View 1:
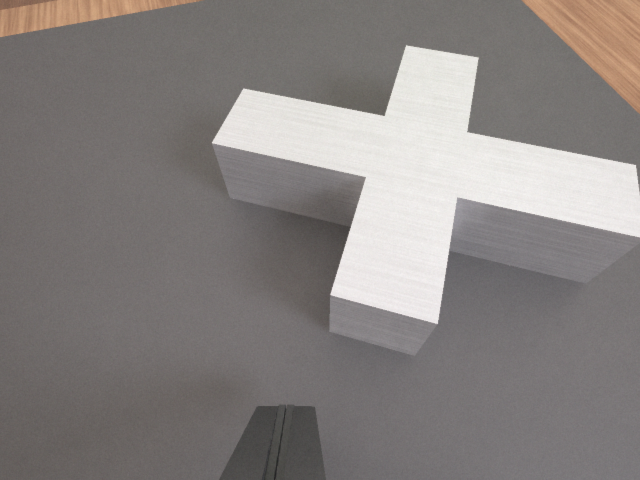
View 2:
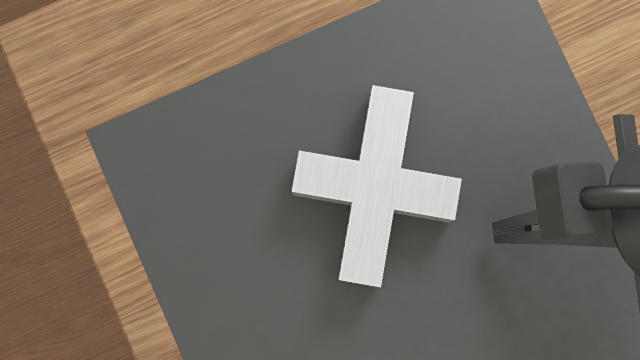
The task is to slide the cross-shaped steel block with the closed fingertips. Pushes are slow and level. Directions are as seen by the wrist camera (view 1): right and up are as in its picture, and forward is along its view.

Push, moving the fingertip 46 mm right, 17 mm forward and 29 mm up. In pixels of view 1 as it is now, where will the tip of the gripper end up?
(441, 298)

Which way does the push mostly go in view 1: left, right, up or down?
right

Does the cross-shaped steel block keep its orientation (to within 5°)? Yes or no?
No
